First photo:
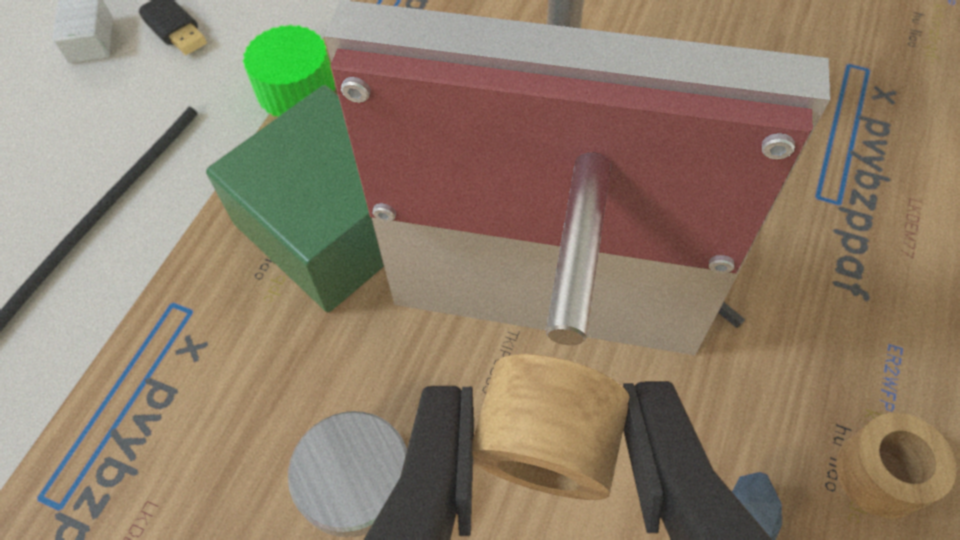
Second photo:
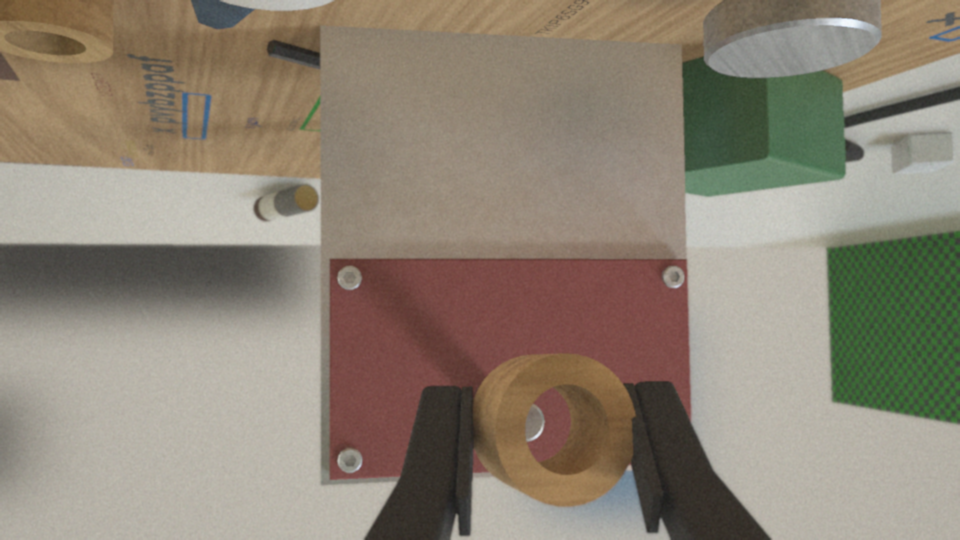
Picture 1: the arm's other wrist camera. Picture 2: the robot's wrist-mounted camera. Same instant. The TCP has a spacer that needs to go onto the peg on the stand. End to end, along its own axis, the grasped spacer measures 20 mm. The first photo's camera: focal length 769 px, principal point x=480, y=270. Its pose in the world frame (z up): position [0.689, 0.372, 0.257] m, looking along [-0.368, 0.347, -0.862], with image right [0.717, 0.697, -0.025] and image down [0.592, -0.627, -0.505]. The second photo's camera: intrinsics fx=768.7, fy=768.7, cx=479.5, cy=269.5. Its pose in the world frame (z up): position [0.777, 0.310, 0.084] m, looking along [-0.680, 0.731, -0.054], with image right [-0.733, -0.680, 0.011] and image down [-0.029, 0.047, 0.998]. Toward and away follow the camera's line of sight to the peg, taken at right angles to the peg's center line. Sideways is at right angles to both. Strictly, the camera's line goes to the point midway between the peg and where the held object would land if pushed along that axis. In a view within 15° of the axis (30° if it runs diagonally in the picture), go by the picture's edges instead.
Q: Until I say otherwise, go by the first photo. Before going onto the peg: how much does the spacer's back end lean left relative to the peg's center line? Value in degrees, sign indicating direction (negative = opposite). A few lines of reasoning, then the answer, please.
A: Leading end at x=561, y=383
10 mm back along its center line: x=549, y=429
If it were straight, that would be at x=553, y=429
The difference has a component of 4.3 px left
At about 5.03 px/mm, that's 4.3 / 5.03 = 0.9 mm
Its back end leans asin(0.9 / 10) = 5° that way, so its leading end points right
Answer: 5
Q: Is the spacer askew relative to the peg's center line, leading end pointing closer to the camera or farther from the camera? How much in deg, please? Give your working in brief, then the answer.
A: If it were straight, the spacer would be seen about 68° from end-on
It's seen about 71° from end-on
Its back end leans 71 - 68 = 3° farther from the camera, so its leading end points closer to the camera
Answer: closer, 3 deg
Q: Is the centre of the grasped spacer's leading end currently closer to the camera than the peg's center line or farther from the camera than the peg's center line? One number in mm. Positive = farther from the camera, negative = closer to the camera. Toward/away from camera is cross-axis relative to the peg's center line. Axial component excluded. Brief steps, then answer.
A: The first photo: leading end at x=561, y=383, peg at x=565, y=337
The second photo: leading end at x=533, y=421, peg at x=526, y=422
Let g be the gap along the axis, d the offset away from the first photo's camera, and s the offset to the right in the first photo
s ≈ 0.6 mm
In the first photo it looks 9.4 mm out along the axis: 0.9 g + 0.43 d = 9.4
In the second photo it looks -0.9 mm across the axis (down is positive): -0.85 d + 0.53 s = -0.9
Solving: g = 9.8 mm, d = 1.4 mm
Answer: 1.4
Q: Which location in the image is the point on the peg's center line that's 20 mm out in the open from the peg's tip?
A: x=551, y=427
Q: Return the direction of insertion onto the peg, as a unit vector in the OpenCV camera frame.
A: [0.20, -0.85, 0.49]
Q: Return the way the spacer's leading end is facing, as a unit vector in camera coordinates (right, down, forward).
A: [0.28, -0.86, 0.43]
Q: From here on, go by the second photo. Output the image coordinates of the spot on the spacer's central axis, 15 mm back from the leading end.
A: x=558, y=427
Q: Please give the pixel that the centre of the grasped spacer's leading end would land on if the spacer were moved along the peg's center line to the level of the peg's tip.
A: x=523, y=415
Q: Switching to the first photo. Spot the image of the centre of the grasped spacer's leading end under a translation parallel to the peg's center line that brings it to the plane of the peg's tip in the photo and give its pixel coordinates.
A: x=567, y=340
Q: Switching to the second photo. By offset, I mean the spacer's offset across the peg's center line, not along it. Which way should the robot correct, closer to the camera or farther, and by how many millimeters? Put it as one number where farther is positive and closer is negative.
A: +1.3 mm
